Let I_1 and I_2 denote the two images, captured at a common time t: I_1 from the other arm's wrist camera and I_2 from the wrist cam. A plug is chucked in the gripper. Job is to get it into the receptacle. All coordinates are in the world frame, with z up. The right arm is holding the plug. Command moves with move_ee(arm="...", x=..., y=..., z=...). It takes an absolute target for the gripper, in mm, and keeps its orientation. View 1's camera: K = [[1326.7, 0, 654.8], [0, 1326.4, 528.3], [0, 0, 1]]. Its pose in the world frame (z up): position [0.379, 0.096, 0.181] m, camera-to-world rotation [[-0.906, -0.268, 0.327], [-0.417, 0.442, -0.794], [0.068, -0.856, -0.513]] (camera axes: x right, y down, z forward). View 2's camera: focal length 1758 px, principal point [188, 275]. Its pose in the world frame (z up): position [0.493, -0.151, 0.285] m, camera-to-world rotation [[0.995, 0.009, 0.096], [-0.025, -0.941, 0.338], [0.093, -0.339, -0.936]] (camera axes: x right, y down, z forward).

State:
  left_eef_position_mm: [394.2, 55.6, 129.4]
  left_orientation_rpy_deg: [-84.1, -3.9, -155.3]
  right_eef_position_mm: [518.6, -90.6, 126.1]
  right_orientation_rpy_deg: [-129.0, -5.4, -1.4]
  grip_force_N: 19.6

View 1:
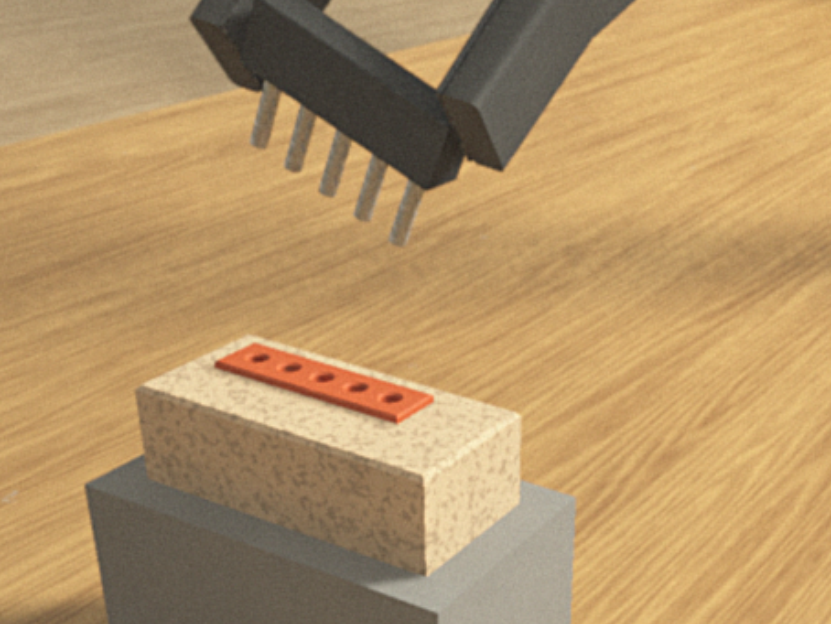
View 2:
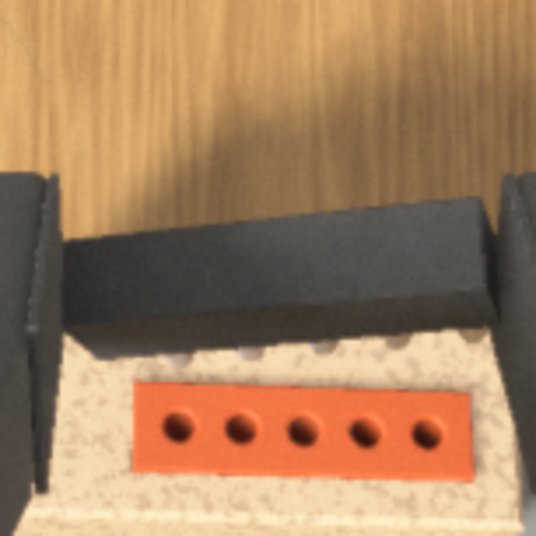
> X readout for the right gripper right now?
518.6
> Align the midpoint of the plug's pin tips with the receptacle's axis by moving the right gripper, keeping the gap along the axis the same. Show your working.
Now at [518.6, -90.6, 126.1]
Move by [3.8, 0.1, 0.0]
x: 518.6 + 3.8 = 522.4
y: -90.6 + 0.1 = -90.5
z: 126.1 + 0.0 = 126.1
Answer: move_ee(arm="right", x=522.4, y=-90.5, z=126.1)
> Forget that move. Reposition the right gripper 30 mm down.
move_ee(arm="right", x=518.6, y=-90.6, z=96.1)
